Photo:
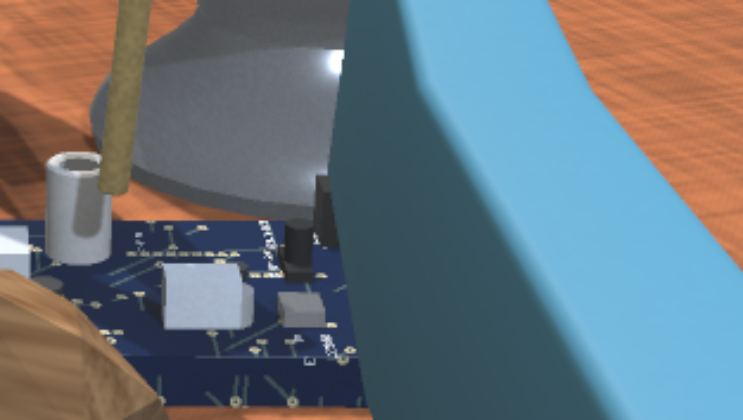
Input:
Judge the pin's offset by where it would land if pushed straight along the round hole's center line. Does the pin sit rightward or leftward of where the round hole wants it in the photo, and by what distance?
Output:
Rightward, 4.9 mm
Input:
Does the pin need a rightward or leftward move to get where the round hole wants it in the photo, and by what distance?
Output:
Leftward, 4.9 mm
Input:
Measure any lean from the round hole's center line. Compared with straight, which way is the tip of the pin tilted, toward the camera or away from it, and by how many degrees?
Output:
Toward the camera, 3°
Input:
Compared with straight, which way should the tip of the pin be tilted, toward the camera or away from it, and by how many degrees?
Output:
Away from the camera, 3°
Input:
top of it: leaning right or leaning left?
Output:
right
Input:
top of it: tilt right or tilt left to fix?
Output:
left
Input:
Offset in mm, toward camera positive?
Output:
12.1 mm
